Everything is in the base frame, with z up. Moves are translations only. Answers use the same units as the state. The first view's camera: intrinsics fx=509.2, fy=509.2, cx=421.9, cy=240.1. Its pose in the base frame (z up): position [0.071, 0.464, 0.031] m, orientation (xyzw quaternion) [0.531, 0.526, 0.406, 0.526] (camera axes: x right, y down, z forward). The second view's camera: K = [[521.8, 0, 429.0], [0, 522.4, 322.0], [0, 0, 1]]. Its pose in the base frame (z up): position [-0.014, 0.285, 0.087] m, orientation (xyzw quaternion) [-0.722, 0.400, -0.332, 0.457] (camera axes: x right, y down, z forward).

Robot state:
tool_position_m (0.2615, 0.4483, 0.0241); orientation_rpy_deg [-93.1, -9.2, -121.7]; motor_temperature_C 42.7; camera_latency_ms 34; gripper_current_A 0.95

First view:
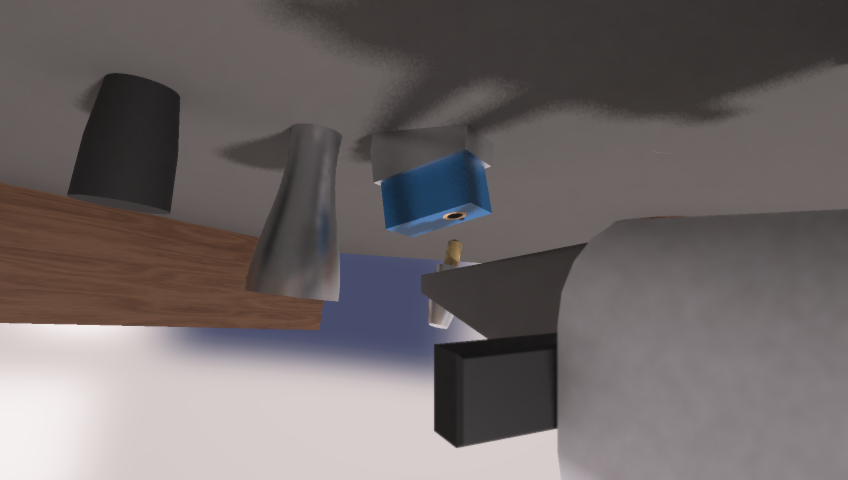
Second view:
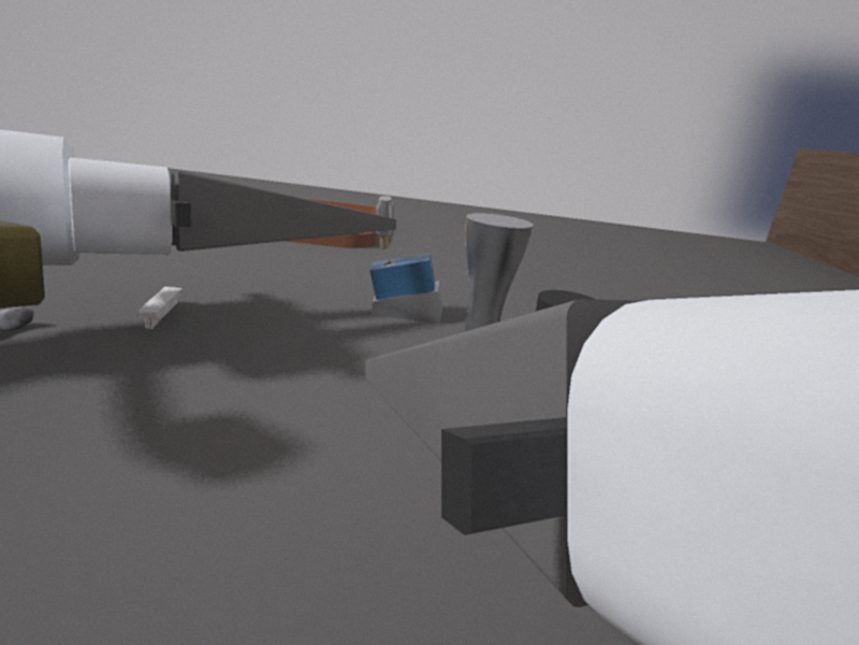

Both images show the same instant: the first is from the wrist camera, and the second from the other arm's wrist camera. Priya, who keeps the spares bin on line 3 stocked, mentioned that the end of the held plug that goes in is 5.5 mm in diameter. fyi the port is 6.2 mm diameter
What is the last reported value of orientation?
[-93.1, -9.2, -121.7]
